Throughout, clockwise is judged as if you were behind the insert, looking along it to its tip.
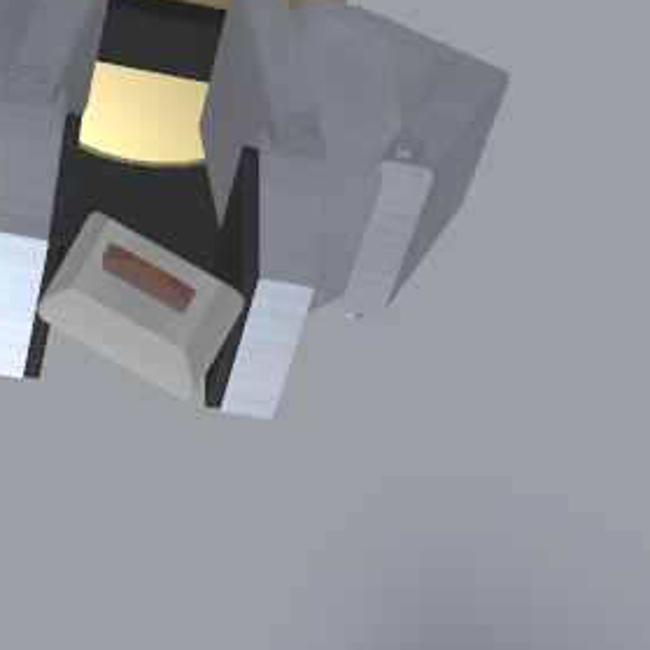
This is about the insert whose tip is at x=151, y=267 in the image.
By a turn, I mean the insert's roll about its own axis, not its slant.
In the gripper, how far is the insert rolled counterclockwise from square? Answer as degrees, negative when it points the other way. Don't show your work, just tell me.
20
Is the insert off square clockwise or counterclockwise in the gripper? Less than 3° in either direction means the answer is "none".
counterclockwise
